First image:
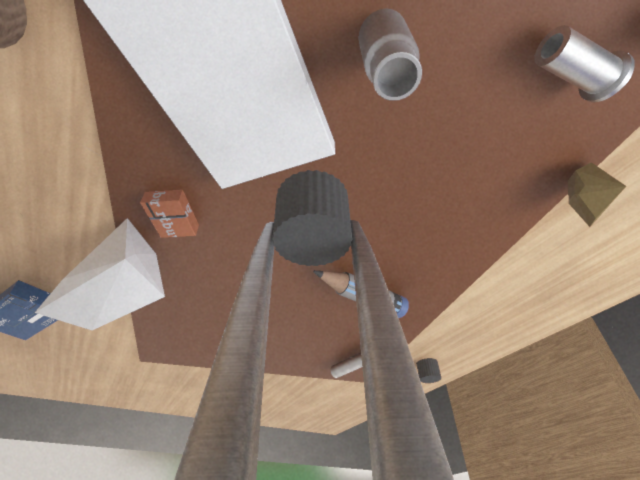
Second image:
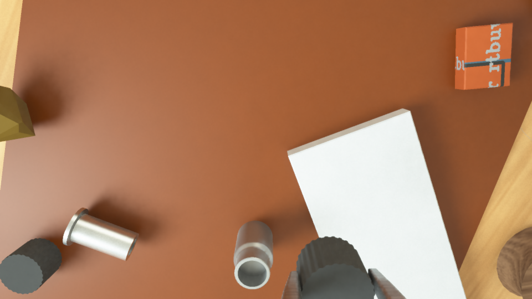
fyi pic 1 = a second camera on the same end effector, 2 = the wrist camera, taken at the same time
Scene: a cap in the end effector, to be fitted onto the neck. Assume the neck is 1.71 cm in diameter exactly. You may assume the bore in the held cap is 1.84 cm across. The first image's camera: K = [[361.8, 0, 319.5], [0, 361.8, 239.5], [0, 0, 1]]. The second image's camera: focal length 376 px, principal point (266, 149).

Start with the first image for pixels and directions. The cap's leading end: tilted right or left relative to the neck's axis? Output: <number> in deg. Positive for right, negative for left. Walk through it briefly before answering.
Leading end at (312, 198)
10 mm back along its center line: (312, 220)
If it were straight, that would be at (312, 220)
The difference has a component of 0.0 px right
At about 3.12 px/mm, that's 0.0 / 3.12 = 0.0 mm
Its rear end leans asin(0.0 / 10) = 0° that way
Final answer: 0
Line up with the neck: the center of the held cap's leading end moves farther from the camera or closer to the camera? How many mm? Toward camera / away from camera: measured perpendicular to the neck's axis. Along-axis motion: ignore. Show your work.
The first image: leading end at (312, 198), neck at (397, 78)
The second image: leading end at (328, 265), neck at (252, 273)
Let g be the gap along the axis, d the offset away from the first image's camera, and s the offset to the right in the first image
s ≈ -34.6 mm
In the first image it looks 23.0 mm out along the axis: 0.46 g + 0.86 d + 0.24 s = 23.0
In the second image it looks -4.8 mm out along the axis: 0.52 g - 0.82 d + 0.25 s = -4.8
Solving: g = 35.2 mm, d = 17.6 mm
Final answer: 17.6 mm closer
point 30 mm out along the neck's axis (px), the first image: (413, 123)
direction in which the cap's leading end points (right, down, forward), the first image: [-0.02, -0.75, 0.66]
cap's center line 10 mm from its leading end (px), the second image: (332, 280)
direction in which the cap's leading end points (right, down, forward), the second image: [0.01, -0.22, 0.98]
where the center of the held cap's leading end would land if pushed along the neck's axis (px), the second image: (316, 225)
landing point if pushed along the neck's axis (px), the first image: (311, 138)
